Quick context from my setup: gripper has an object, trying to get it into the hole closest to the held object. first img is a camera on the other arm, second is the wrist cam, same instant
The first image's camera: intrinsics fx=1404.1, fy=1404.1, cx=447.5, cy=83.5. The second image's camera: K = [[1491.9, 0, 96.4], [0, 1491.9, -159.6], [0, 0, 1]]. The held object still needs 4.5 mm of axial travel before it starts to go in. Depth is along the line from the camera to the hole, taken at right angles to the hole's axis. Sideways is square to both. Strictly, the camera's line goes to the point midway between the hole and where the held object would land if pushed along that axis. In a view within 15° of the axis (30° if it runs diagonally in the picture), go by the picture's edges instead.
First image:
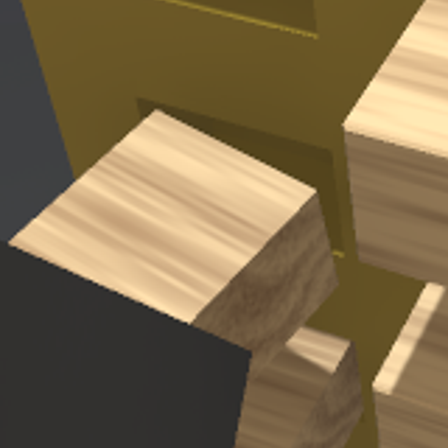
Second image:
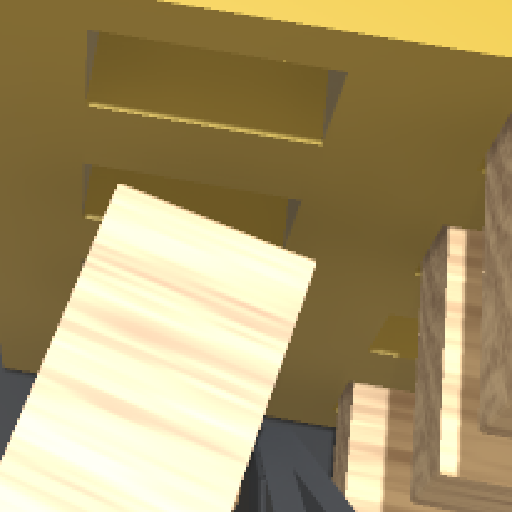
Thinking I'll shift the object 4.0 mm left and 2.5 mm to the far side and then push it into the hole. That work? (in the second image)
Not yet. Tilt the object's tail end 13° right and 4° to the near side, pivoting on its tip. Then make that move, and push it straight in.
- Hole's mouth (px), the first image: (241, 177)
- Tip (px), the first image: (249, 195)
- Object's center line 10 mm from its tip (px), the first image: (194, 250)
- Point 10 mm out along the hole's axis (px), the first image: (202, 232)
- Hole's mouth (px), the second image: (186, 209)
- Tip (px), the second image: (213, 241)
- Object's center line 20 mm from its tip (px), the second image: (155, 393)
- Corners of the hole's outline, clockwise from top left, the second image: (83, 163), (301, 200), (282, 252), (82, 217)
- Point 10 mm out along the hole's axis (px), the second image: (175, 284)
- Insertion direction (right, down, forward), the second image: [0.17, -0.81, 0.56]
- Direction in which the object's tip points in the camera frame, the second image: [0.39, -0.80, 0.46]
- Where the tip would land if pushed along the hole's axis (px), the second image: (218, 207)
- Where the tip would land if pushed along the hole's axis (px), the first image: (266, 171)
